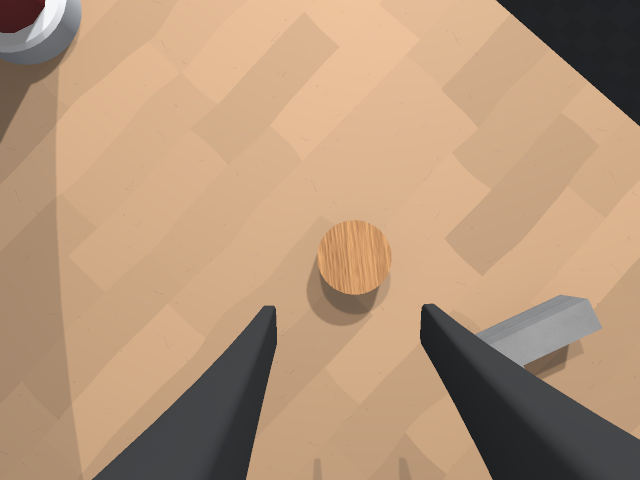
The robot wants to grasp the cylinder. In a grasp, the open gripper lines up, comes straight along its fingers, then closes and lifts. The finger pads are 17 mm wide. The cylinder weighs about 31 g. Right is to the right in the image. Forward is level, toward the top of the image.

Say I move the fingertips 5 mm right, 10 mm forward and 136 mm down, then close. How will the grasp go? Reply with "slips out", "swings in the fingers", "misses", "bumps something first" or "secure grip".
bumps something first

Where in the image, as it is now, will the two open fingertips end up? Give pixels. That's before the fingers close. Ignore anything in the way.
(305, 277) and (376, 276)

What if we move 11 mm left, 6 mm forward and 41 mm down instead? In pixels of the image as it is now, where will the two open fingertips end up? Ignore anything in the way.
(266, 295) and (375, 294)

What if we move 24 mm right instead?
(338, 324) and (482, 322)
